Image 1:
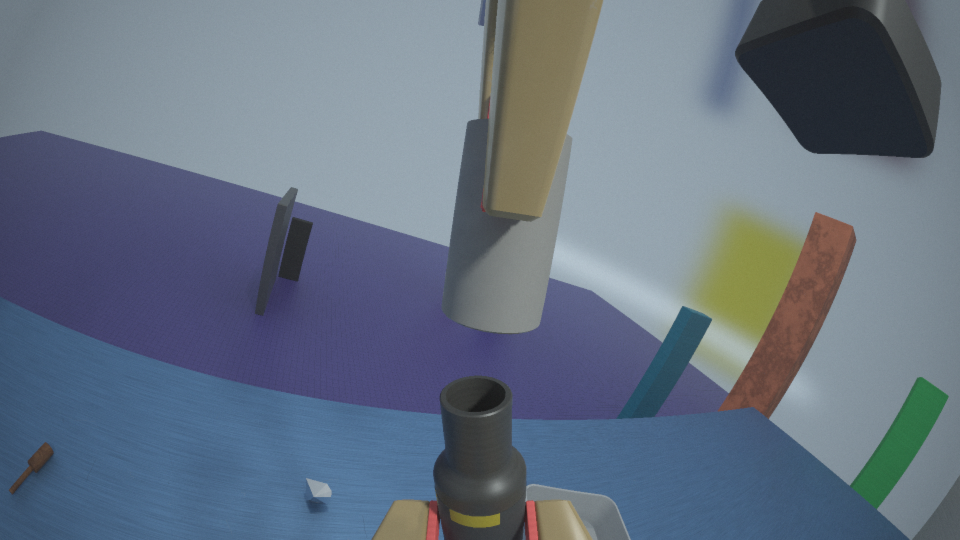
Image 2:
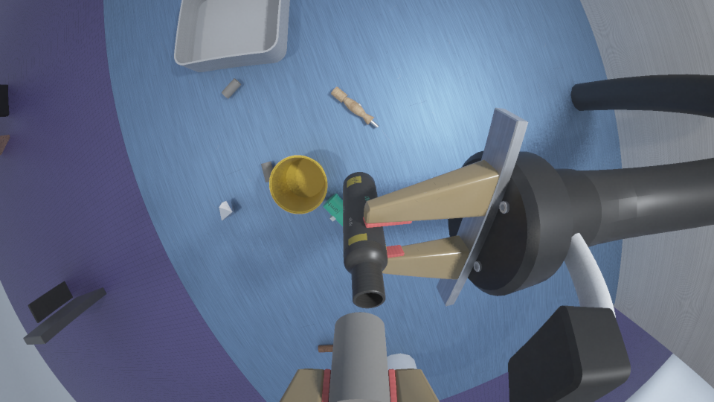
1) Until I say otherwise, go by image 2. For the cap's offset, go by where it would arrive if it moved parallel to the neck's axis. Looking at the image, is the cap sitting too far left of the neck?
Yes
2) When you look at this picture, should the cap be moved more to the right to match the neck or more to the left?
right
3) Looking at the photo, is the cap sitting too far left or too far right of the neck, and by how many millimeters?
Too far left, 3.4 mm
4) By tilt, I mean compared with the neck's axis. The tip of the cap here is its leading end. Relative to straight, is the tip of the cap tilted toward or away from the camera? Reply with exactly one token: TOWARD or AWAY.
AWAY
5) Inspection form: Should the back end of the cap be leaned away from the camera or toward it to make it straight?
The back end should be leaned 11° away from the camera.
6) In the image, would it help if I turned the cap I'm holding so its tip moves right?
No
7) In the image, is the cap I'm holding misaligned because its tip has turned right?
Yes
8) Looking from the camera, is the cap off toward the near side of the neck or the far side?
Near side
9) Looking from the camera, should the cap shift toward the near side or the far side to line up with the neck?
Far side
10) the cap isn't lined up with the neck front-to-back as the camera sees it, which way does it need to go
back, away from the camera
